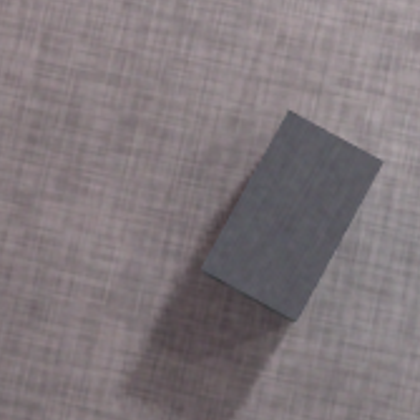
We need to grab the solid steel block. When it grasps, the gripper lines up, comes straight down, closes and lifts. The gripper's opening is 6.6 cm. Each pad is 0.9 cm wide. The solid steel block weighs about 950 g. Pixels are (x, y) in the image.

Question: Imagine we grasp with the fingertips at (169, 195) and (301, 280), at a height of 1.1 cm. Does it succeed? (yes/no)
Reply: no
